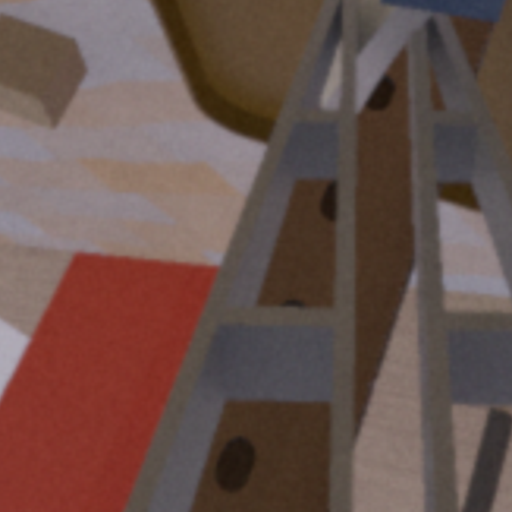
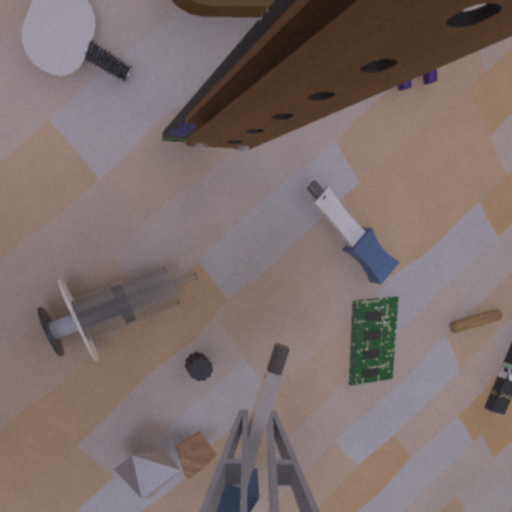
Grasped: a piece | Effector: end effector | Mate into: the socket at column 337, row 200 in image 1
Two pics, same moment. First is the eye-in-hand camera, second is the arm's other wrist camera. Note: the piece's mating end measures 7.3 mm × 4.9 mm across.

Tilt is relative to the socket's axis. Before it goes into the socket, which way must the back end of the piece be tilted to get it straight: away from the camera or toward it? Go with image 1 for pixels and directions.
The back end must be tilted 5.8° away from the camera.
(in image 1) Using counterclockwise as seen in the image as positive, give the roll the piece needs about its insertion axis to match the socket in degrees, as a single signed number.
-19.9
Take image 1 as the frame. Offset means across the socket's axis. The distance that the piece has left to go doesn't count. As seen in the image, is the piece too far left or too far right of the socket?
Too far left
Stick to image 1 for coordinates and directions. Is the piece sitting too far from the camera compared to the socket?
No
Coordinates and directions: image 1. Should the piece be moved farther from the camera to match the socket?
Yes
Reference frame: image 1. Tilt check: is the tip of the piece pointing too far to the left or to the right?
left
